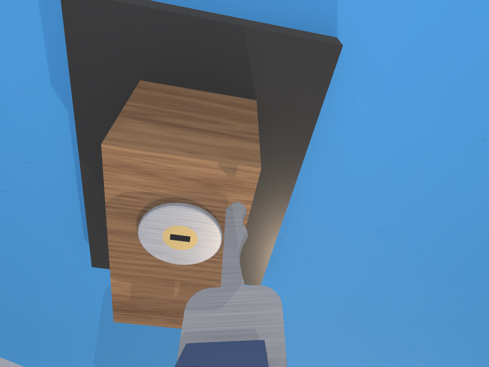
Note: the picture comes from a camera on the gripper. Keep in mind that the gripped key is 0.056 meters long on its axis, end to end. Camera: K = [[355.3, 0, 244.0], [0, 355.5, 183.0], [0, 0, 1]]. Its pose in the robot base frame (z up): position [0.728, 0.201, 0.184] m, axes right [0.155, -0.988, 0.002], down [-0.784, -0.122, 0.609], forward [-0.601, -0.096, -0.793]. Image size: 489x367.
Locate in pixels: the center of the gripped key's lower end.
(237, 204)
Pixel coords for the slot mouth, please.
(180, 238)
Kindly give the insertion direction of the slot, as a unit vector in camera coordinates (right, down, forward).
[0.00, -0.61, 0.79]
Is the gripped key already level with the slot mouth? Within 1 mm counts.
No
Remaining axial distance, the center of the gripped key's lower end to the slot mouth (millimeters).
4 mm
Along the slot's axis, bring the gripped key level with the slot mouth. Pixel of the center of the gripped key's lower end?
(237, 197)
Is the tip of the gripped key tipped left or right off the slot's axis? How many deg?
0 degrees
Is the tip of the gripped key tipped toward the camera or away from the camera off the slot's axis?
Toward
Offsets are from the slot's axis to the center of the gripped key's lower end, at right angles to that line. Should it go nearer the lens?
No
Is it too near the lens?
Yes
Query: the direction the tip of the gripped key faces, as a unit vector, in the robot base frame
[0.05, 0.00, -1.00]
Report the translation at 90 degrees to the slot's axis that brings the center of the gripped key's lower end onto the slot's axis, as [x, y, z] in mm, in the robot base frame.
[-22.2, 18.1, 0.0]
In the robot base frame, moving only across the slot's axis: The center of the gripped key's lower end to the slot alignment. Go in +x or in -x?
-x
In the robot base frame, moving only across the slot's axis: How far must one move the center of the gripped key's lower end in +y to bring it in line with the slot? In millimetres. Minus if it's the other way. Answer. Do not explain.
18
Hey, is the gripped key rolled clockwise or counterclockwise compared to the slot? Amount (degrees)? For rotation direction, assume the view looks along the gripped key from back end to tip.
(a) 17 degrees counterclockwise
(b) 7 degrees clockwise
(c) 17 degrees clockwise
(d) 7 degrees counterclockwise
a
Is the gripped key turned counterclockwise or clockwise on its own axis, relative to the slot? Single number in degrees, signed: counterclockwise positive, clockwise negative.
17
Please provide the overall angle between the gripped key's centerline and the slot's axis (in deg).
3 degrees
